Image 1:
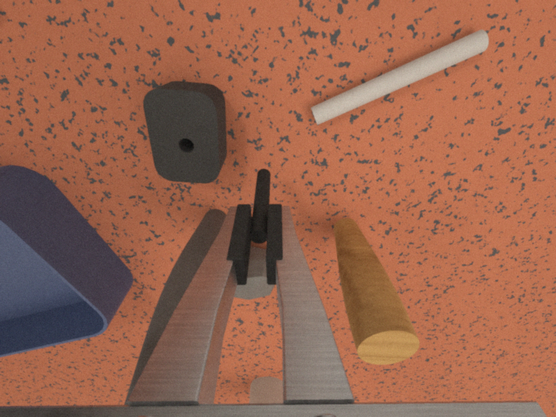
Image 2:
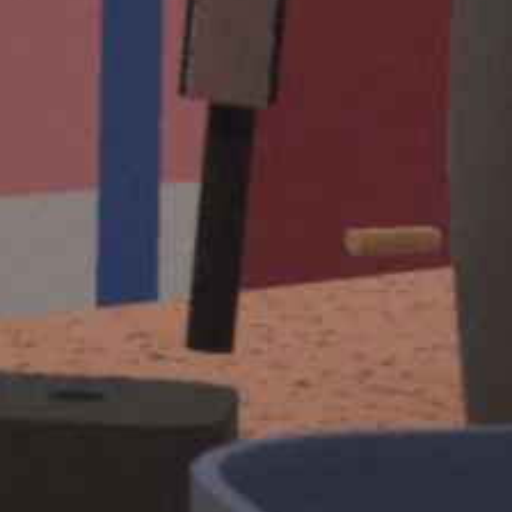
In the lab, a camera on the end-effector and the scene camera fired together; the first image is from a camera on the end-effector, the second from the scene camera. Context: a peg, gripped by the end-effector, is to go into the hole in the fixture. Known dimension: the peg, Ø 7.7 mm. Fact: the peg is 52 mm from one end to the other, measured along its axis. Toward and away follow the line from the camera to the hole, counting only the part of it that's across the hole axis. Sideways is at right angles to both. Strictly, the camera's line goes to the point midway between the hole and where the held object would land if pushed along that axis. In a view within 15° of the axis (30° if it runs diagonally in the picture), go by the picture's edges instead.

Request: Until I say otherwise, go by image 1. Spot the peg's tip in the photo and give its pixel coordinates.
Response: (263, 174)
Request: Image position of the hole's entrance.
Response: (186, 145)
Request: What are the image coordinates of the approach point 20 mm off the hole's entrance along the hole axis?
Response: (174, 160)
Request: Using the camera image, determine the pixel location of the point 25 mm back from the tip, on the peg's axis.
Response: (261, 199)
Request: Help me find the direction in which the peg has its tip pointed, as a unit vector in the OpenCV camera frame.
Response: [-0.01, -0.60, 0.80]
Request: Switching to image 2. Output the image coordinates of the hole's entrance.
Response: (77, 396)
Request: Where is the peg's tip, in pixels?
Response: (209, 349)
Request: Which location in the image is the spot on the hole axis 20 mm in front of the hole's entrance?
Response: (79, 256)
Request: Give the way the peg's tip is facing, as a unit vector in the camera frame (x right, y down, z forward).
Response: [-0.09, 1.00, 0.02]
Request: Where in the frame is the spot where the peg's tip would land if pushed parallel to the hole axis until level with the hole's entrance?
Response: (209, 352)
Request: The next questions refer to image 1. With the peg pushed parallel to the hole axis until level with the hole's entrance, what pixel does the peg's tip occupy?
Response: (263, 174)
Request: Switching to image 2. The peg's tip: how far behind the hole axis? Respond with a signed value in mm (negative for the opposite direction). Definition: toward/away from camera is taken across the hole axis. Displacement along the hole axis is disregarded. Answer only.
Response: 40
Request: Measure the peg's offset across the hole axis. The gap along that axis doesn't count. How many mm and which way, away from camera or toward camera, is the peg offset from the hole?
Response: 40 mm away from the camera.
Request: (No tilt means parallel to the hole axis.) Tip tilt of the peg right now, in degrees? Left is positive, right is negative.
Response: +4°
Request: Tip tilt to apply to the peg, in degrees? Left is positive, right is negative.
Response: -4°
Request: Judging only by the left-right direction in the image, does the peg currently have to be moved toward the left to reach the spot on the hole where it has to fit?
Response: Yes
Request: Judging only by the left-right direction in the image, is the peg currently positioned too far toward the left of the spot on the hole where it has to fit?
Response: No
